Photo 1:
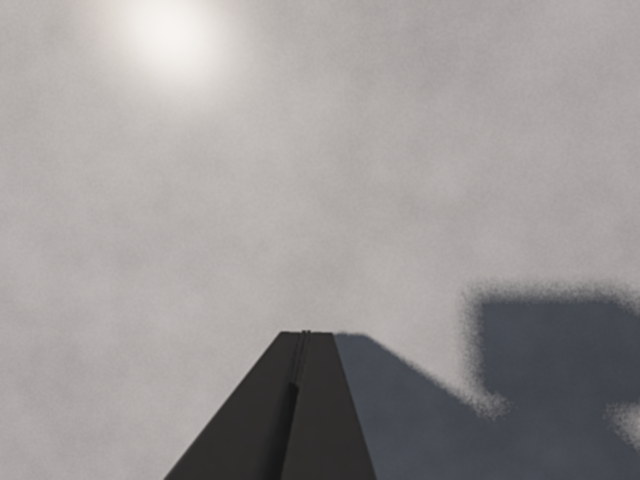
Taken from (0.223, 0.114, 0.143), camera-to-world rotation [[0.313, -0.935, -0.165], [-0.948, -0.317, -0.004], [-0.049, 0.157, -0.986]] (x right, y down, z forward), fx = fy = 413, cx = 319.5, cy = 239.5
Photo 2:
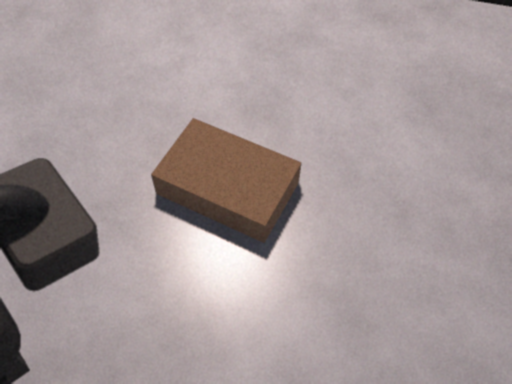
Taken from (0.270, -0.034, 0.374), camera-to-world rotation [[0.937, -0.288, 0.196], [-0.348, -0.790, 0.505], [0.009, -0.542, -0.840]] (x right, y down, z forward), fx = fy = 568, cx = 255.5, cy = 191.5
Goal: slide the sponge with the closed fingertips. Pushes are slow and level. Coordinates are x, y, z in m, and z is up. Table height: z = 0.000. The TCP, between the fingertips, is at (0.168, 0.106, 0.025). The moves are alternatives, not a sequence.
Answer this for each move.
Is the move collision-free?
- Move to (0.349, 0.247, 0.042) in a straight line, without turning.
Yes.
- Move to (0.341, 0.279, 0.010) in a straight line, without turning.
No.
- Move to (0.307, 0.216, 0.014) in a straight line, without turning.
No.
